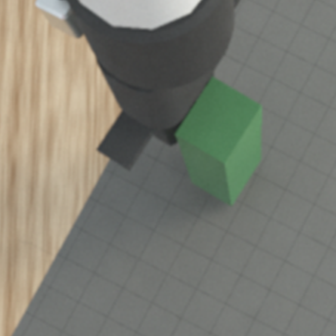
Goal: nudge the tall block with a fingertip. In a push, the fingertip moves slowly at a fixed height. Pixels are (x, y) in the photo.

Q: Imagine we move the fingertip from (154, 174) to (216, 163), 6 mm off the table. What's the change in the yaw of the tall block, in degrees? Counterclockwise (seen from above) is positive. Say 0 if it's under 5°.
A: 0
